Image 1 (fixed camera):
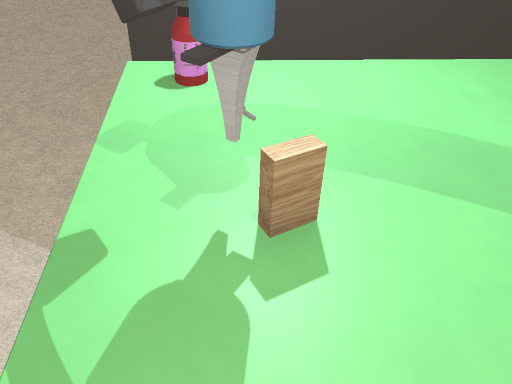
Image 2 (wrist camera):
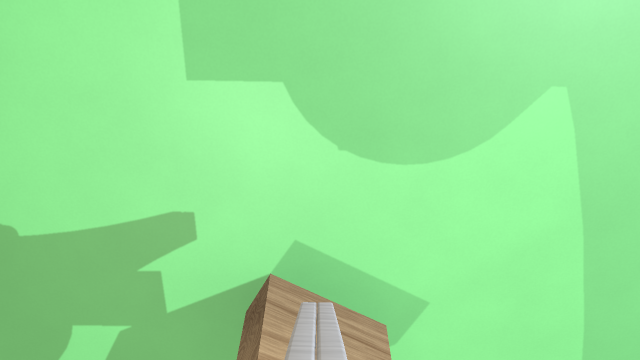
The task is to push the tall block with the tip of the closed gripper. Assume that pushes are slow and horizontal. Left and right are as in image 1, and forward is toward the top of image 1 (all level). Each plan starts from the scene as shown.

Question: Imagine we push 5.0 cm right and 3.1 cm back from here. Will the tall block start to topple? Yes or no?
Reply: Yes

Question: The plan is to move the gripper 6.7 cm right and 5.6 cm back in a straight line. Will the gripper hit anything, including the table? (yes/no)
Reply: yes

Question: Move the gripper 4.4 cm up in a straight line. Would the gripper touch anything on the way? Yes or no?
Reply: No

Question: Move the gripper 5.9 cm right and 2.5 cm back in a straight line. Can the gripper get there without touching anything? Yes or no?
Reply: No

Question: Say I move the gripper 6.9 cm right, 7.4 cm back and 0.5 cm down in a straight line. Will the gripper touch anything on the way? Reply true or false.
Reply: true
